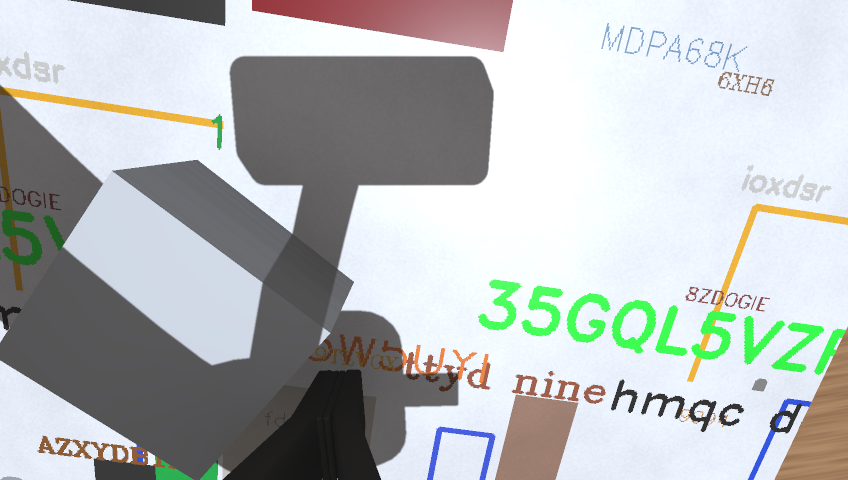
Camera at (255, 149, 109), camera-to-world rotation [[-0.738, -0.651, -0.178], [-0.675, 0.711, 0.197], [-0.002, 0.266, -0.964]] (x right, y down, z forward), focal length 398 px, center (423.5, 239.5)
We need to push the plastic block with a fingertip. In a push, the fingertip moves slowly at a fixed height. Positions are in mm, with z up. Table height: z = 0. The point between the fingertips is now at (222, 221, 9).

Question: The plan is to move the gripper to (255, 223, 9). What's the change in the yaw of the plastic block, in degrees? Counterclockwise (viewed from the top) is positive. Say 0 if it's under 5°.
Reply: 0
